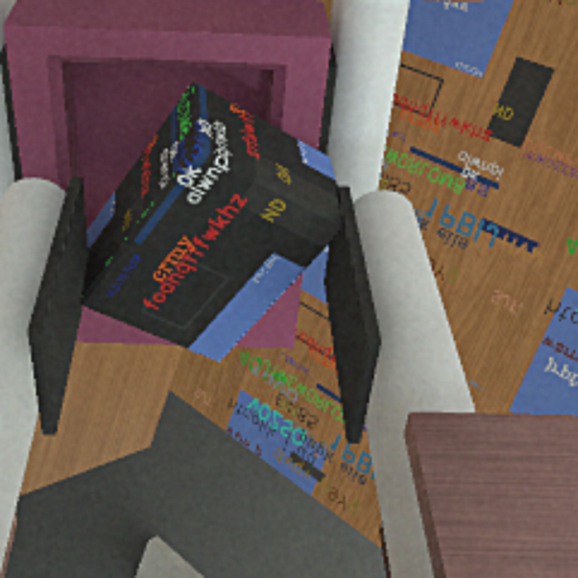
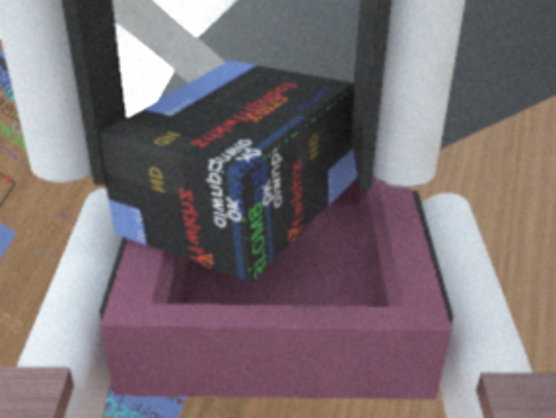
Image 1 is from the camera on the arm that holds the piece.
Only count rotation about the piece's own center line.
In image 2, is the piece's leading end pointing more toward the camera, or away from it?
away

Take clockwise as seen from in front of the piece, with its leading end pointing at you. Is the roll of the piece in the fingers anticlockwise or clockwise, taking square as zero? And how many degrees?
31 deg anticlockwise

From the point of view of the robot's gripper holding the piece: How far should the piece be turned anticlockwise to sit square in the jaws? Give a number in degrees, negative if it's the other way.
31

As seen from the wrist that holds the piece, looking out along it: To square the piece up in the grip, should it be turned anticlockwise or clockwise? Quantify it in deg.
31 deg anticlockwise

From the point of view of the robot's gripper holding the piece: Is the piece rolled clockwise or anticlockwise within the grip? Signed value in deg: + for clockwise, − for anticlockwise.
31
